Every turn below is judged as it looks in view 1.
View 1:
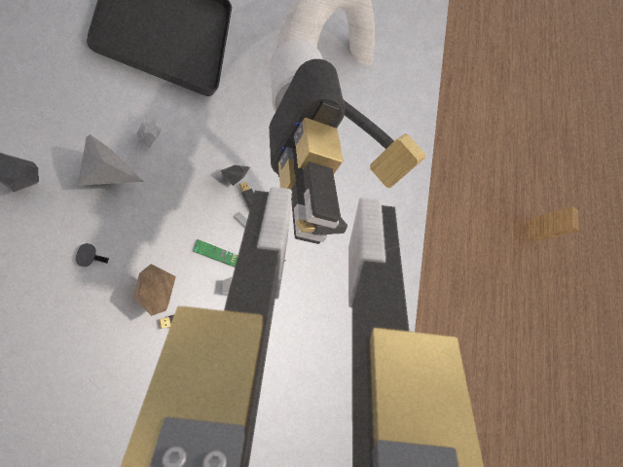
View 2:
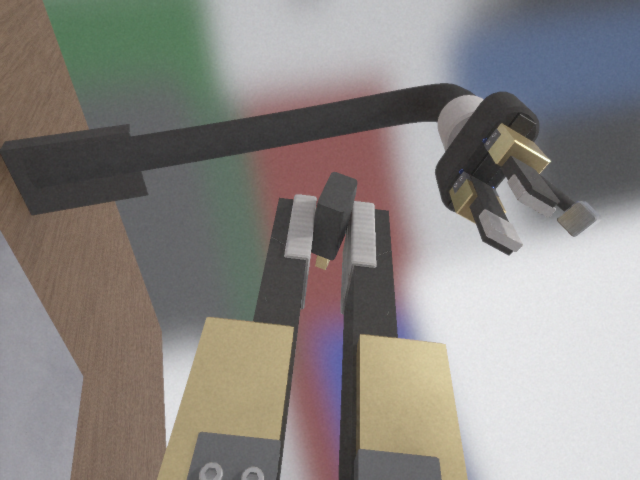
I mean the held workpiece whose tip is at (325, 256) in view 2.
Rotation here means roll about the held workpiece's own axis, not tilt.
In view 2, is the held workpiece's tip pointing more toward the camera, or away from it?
Away
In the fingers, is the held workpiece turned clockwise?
No
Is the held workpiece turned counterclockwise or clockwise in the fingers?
Counterclockwise
